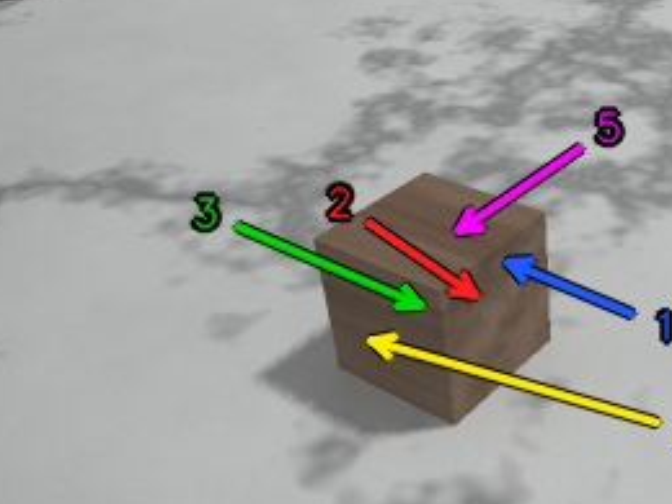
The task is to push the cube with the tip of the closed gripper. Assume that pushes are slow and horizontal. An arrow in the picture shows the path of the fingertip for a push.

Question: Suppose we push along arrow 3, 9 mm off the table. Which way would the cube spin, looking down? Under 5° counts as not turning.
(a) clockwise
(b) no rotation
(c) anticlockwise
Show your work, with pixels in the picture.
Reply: The push goes from (238, 226) to (419, 305).
In the picture, it goes mostly right.
The center of mass is at (438, 292). Projected to the push's height, it's at (441, 314).
The push's line passes through the center of mass.
Pushing right, through the center of mass, slides it with almost no turn.
Answer: b
